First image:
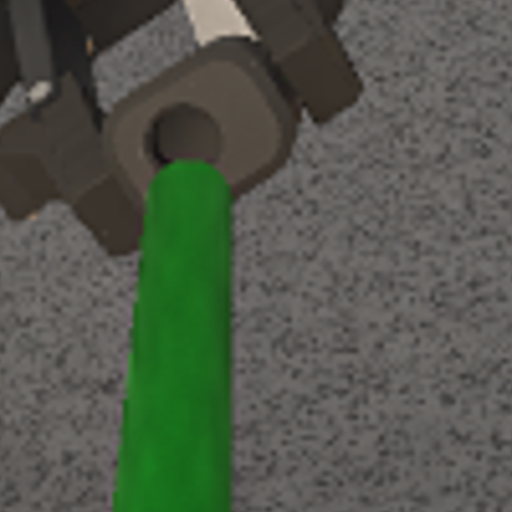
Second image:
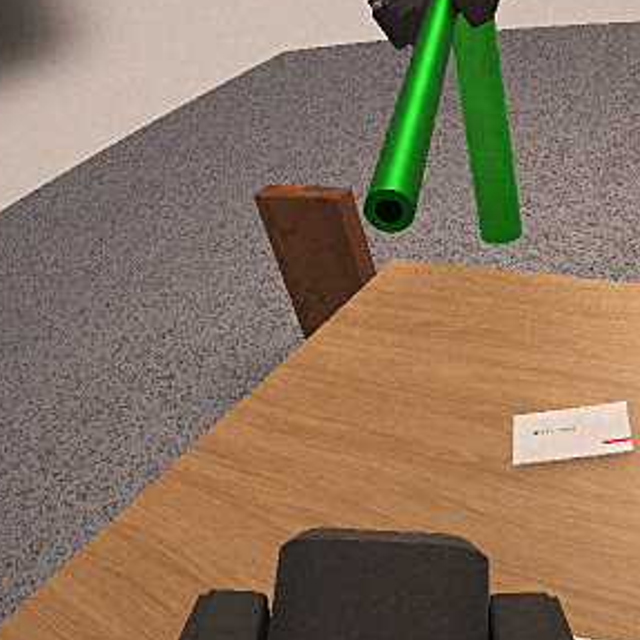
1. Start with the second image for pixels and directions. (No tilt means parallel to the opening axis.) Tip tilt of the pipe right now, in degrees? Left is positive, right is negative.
+4.9°
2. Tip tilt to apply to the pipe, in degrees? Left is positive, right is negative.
-4.9°
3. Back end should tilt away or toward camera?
toward
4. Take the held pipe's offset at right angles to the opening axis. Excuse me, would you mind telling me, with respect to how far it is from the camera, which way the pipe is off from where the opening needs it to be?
Too far from the camera
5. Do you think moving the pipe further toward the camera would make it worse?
No
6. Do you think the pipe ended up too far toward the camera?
No
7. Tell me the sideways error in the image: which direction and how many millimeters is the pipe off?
Left, 7 mm
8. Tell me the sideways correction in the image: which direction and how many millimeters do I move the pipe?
Right, 7 mm
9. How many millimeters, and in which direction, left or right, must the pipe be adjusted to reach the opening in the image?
7 mm, right
